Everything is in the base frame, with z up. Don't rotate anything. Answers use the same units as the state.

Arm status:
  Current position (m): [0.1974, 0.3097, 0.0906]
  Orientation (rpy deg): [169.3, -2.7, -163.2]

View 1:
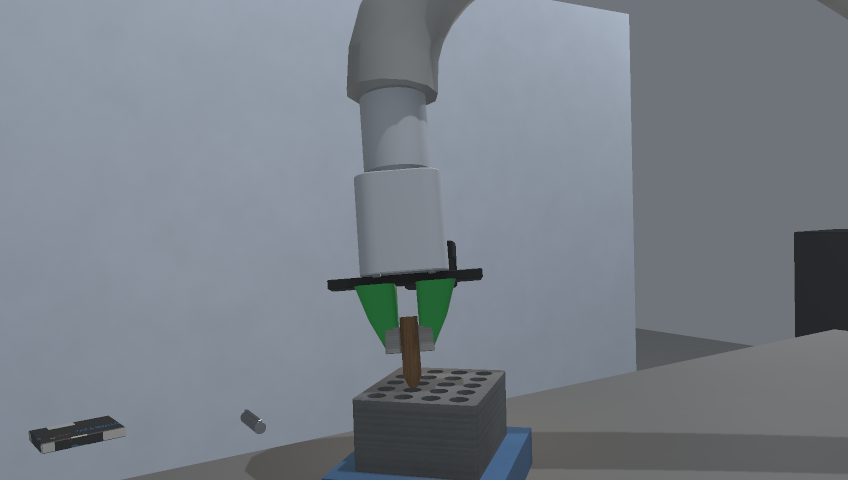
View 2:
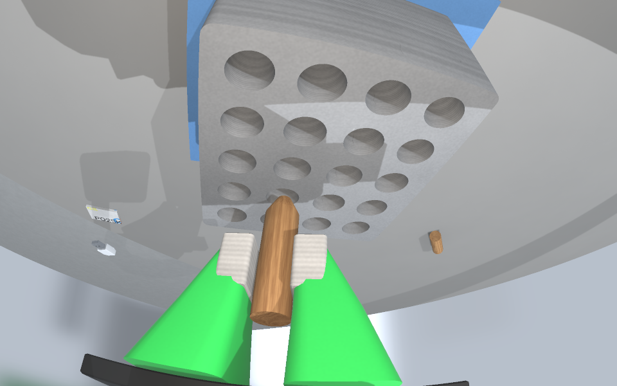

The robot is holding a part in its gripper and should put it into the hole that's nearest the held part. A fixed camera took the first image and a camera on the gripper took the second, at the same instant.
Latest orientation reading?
[169.3, -2.7, -163.2]

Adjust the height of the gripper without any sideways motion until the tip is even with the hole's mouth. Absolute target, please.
[0.1974, 0.3097, 0.0891]
